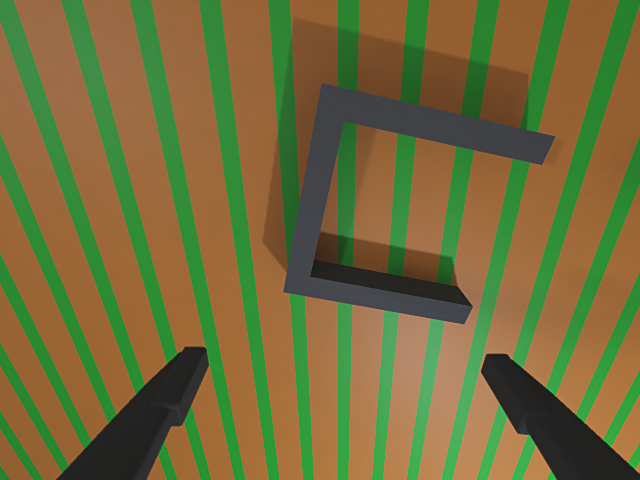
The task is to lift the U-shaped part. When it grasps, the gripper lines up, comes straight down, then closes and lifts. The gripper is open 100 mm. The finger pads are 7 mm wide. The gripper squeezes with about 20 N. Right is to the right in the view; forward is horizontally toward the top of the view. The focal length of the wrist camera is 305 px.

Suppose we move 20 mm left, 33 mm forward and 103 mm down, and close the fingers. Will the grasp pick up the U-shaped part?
Yes.

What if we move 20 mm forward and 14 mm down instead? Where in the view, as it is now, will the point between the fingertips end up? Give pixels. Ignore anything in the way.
[344, 291]

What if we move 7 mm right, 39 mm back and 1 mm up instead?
[358, 433]

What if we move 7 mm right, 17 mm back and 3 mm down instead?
[361, 387]

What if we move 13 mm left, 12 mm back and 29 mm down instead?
[311, 332]
